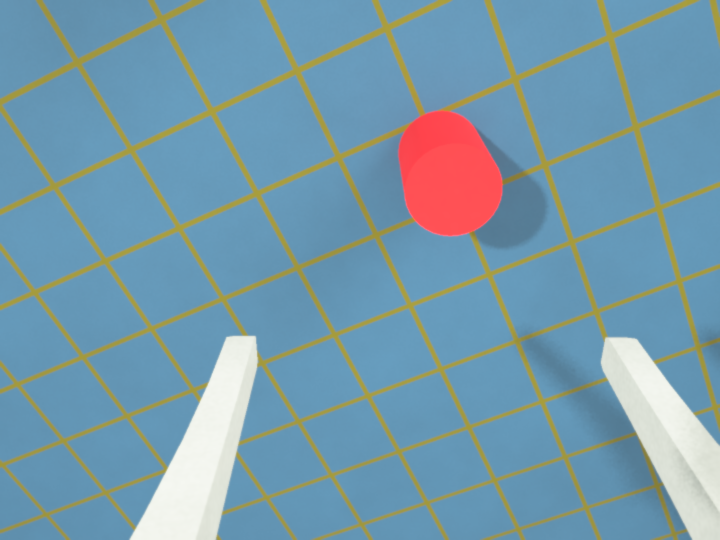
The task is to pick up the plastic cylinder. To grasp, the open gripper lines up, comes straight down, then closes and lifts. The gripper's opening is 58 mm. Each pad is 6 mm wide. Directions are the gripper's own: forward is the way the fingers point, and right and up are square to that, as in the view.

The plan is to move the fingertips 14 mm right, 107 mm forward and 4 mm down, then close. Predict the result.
It's held firmly, and lifts cleanly.

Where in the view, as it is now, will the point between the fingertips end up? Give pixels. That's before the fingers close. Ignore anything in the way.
[445, 174]
